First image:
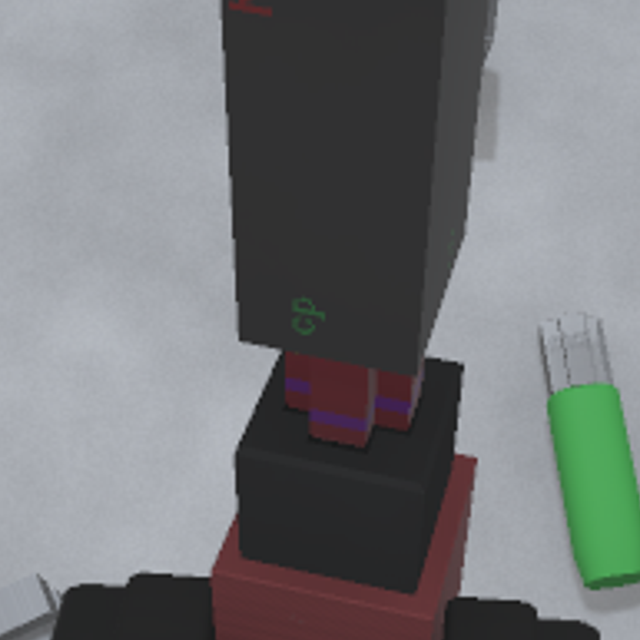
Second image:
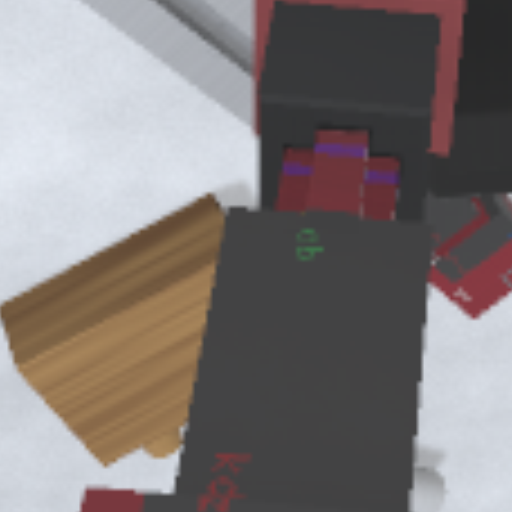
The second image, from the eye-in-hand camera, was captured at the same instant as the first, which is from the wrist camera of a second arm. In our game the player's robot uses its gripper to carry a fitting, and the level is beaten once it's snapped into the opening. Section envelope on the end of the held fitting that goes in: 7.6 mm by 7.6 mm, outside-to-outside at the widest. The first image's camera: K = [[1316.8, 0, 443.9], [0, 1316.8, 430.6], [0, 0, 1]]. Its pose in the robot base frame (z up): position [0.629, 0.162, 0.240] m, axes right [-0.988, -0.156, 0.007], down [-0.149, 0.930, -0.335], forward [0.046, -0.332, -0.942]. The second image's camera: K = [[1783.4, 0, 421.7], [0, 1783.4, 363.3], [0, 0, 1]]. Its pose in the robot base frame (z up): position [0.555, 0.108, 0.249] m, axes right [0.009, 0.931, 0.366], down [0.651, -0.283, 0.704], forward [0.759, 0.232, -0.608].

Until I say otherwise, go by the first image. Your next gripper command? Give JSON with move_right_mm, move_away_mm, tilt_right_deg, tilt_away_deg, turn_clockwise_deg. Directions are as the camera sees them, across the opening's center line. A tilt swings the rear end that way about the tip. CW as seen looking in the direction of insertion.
{"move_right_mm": 0.0, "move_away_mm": 0.0, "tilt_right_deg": 0, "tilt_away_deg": 0, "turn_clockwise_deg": 0}
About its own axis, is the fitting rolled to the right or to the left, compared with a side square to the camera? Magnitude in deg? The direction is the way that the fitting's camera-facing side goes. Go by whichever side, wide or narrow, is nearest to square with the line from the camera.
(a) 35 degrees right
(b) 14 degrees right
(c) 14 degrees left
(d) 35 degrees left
c
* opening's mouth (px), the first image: [354, 402]
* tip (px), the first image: [354, 400]
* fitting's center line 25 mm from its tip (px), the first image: [366, 27]
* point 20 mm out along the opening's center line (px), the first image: [363, 120]
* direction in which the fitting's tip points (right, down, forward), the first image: [-0.07, 0.70, 0.71]
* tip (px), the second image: [342, 171]
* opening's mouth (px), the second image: [342, 169]
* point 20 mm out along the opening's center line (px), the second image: [311, 397]
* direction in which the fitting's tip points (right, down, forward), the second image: [0.06, -0.76, 0.65]
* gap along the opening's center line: 0 mm
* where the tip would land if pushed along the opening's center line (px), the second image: [342, 169]
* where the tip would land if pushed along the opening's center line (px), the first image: [354, 402]
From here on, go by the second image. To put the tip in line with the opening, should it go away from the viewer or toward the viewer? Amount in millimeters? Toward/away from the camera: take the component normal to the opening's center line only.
0 mm
